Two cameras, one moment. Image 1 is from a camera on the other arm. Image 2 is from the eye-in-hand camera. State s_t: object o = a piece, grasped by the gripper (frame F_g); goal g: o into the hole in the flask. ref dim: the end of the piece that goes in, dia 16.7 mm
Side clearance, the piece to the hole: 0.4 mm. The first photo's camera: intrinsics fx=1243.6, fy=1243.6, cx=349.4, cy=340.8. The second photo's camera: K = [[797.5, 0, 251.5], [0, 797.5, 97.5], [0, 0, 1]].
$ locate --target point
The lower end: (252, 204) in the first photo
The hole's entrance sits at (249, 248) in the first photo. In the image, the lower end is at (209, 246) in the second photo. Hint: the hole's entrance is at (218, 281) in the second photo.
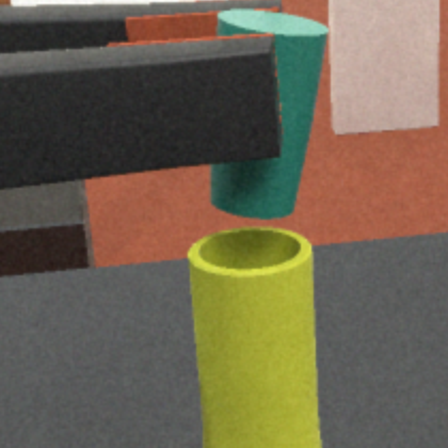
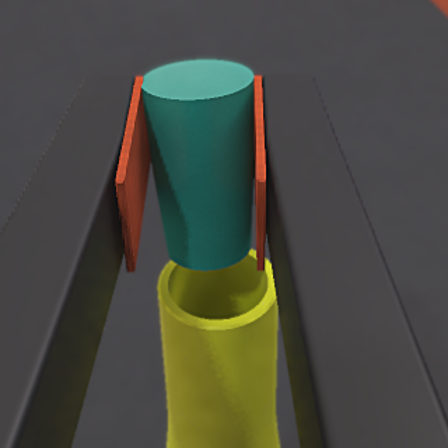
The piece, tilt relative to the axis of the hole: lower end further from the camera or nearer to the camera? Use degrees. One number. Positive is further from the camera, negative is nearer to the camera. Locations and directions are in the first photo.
-1
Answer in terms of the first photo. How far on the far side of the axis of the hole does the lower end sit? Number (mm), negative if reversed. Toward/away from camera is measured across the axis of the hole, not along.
1.3
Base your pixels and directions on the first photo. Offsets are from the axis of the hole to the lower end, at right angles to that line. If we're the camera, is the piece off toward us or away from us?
away from us
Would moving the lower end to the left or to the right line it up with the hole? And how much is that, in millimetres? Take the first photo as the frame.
0.8 mm left
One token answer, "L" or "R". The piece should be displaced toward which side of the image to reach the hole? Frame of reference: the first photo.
L
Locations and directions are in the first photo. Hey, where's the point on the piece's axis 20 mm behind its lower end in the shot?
(265, 88)
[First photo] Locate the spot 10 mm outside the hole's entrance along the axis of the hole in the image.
(246, 193)
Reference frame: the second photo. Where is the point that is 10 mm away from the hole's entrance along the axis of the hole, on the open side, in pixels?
(216, 238)
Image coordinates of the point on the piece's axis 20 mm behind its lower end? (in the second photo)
(201, 140)
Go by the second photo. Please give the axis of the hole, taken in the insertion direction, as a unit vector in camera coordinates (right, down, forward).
[0.00, 0.85, 0.52]
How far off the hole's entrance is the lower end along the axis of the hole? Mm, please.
7.6 mm
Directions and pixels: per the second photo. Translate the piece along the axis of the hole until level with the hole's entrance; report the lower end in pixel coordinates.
(210, 278)
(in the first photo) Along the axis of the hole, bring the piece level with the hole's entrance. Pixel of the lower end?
(254, 245)
